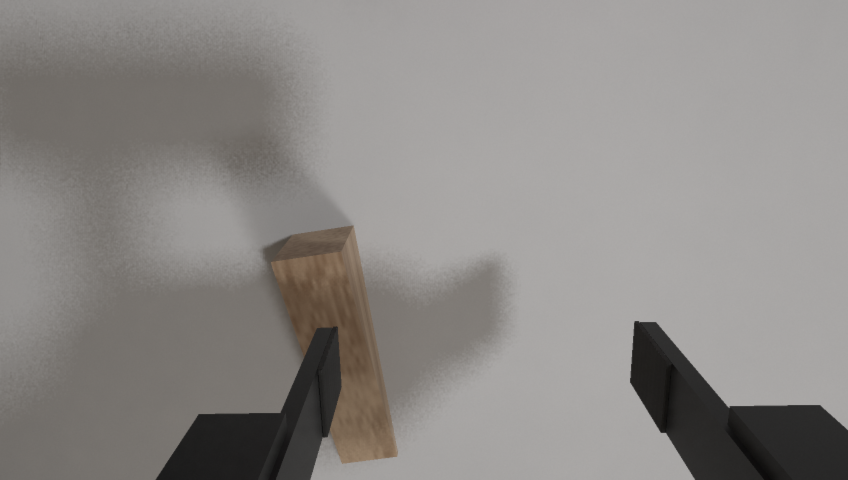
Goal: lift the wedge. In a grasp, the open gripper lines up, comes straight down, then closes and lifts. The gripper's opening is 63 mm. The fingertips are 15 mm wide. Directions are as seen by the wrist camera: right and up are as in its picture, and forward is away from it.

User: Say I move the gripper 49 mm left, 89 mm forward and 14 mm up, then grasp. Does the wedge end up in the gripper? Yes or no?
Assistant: Yes
